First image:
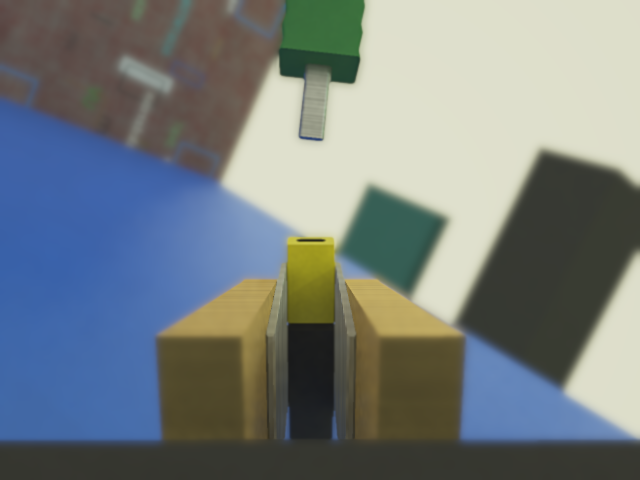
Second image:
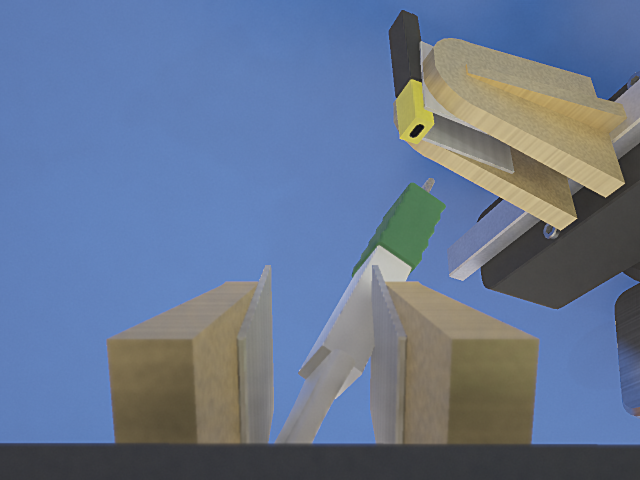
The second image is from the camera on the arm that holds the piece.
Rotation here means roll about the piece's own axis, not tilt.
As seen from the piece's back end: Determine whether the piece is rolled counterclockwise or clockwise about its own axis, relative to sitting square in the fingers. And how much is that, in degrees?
27 deg clockwise

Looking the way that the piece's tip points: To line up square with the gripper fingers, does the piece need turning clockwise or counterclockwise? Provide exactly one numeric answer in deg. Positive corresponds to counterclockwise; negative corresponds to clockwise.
27
